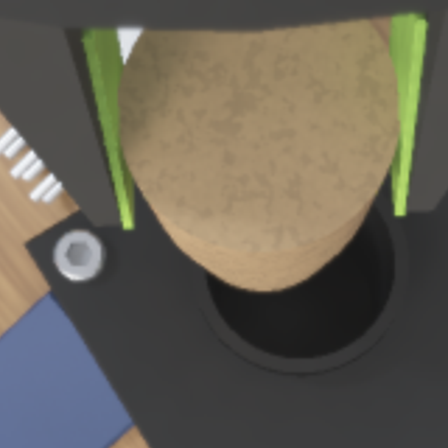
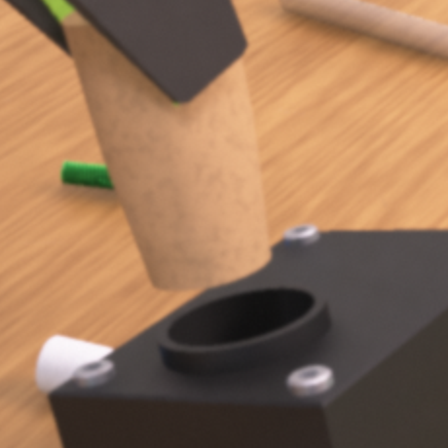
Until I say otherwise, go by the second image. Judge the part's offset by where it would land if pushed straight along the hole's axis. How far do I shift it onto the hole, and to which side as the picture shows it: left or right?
2.7 mm to the right
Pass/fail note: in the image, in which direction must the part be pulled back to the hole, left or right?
Right
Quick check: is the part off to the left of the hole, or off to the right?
It's off to the left.
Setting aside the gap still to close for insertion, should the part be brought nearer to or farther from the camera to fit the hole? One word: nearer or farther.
farther
